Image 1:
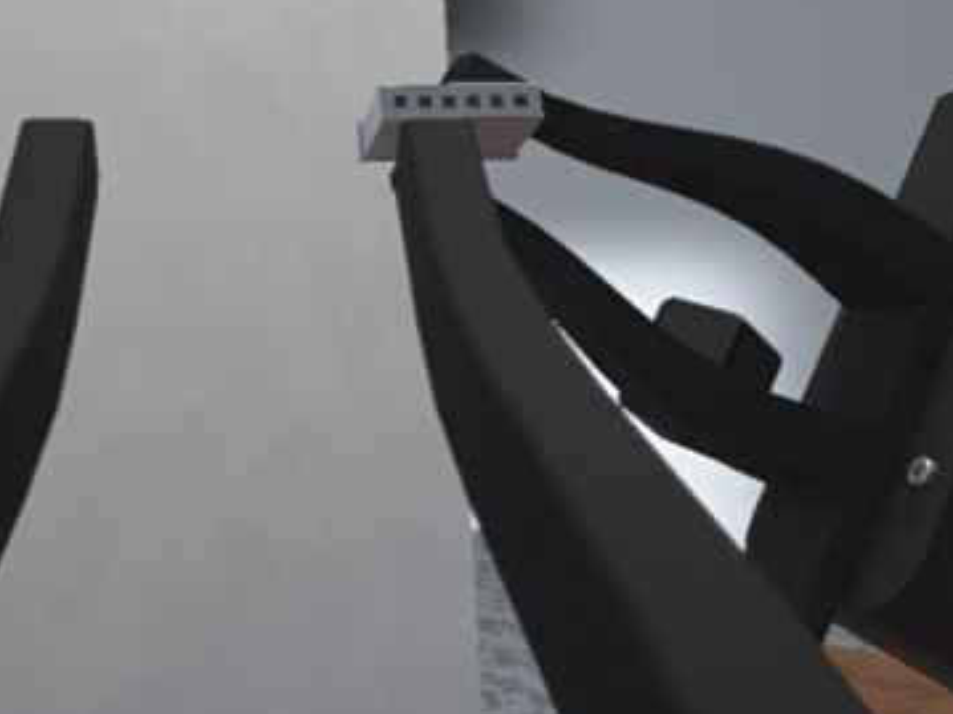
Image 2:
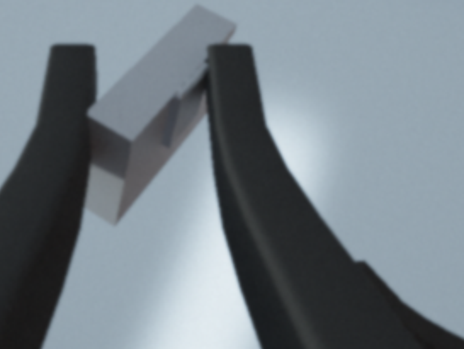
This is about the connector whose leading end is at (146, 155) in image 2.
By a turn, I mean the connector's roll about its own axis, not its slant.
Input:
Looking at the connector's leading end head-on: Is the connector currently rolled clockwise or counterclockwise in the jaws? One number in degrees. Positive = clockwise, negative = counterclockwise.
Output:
-32
